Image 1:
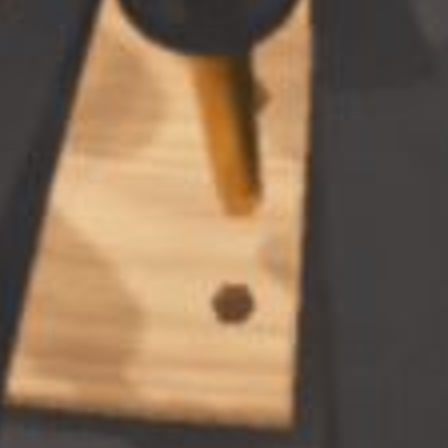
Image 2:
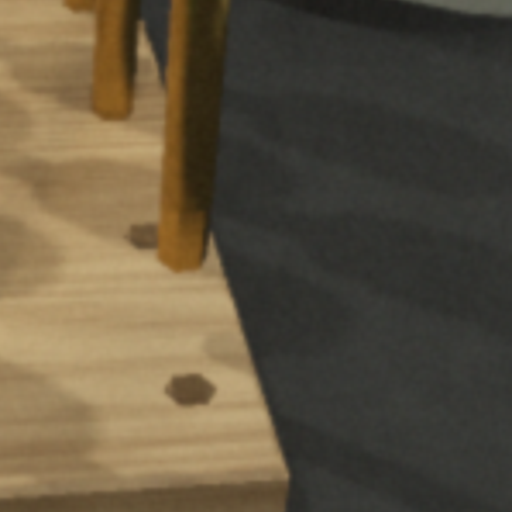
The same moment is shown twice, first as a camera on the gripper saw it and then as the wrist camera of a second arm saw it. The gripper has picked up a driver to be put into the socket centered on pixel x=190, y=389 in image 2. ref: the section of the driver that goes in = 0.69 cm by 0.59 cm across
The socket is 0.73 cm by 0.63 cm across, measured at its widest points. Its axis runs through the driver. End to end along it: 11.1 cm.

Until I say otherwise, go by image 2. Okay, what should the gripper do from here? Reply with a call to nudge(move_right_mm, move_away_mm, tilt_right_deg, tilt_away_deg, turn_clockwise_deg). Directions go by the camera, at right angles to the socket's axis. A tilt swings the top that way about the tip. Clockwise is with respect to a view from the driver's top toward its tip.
nudge(2.6, -12.7, 1, 2, 3)
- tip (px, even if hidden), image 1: [240, 198]
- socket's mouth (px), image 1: [233, 303]
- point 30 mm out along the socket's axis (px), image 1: [227, 246]
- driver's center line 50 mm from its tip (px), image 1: [220, 51]
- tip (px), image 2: [182, 260]
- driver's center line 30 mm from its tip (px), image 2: [196, 58]
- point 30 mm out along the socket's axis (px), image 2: [209, 194]
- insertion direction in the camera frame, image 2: [0.00, 0.73, 0.68]
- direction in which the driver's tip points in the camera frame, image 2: [0.02, 0.71, 0.71]
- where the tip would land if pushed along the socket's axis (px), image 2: [176, 328]
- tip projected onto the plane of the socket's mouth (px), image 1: [241, 222]
